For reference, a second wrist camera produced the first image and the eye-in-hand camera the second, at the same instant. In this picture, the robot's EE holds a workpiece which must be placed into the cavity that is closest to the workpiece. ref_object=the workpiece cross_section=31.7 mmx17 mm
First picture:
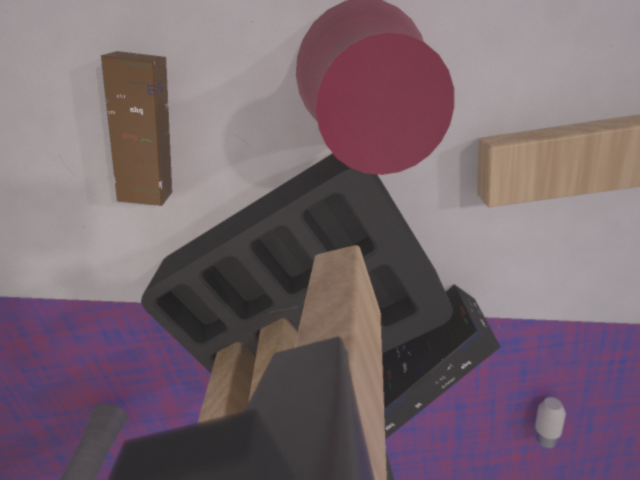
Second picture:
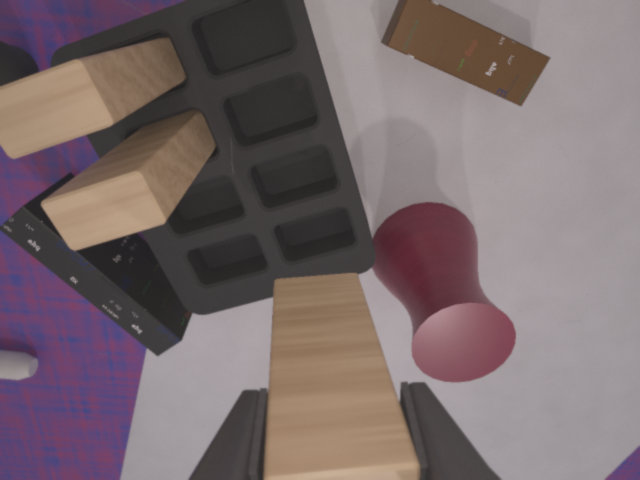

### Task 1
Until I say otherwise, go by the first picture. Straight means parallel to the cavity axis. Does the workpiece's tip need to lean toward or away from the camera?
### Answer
It needs to lean toward the camera.
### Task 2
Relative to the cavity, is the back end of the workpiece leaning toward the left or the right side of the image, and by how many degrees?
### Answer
Toward the left side, 6.0 degrees
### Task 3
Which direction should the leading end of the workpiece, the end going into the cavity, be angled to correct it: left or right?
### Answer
left
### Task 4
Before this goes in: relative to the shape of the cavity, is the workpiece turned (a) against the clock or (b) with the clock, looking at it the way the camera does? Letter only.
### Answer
b
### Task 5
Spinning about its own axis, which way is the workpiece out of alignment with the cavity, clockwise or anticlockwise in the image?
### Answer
It's out clockwise.
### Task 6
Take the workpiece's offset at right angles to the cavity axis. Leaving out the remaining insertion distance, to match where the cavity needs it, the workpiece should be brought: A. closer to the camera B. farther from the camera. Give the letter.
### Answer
B
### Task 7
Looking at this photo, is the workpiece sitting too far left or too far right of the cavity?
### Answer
It's sitting too far right.
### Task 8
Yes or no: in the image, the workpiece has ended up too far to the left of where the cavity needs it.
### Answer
No
